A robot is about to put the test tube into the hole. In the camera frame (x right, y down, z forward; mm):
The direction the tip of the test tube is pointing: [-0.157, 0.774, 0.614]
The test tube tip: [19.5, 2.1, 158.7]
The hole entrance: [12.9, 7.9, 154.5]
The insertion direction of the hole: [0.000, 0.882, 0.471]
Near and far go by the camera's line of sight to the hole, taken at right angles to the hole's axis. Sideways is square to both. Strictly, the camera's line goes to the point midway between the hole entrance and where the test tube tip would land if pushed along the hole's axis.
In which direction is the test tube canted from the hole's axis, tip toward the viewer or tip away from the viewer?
away
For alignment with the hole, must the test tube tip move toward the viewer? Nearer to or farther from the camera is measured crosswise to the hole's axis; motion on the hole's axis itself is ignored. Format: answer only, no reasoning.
yes
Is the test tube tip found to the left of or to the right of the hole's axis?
right
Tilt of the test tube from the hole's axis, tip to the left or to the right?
left
